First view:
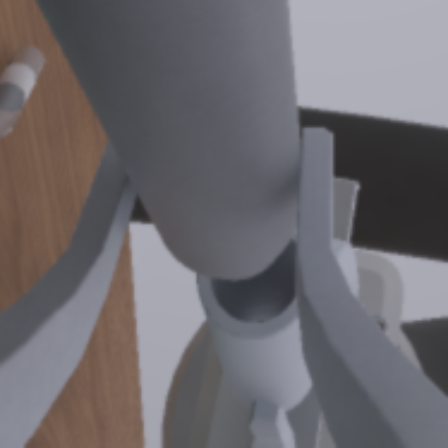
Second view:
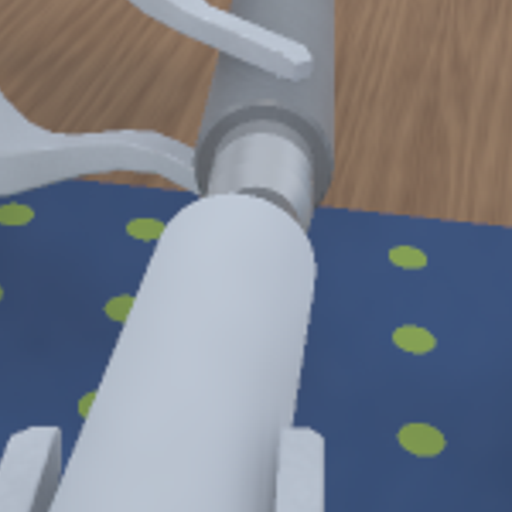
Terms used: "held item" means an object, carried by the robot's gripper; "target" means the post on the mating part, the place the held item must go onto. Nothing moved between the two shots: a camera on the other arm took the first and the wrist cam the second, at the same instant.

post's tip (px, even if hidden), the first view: (240, 233)
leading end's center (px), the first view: (256, 270)
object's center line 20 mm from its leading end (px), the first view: (263, 312)
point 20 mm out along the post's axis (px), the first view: (251, 272)
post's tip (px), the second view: (256, 226)
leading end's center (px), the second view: (235, 266)
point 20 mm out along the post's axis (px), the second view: (243, 326)
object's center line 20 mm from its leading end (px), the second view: (203, 383)
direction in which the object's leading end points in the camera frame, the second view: [0.05, -0.24, 0.97]
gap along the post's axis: 11.7 mm
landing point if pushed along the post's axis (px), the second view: (243, 212)
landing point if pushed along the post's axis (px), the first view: (250, 247)
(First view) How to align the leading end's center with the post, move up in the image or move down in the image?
up
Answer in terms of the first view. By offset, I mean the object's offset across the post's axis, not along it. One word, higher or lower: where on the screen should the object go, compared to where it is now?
higher
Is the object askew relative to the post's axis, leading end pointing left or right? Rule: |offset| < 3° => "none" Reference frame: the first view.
none
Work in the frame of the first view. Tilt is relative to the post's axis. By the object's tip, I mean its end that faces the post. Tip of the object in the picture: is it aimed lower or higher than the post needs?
higher
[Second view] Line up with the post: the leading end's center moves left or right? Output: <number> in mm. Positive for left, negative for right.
-1.5
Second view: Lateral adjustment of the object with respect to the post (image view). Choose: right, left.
Right
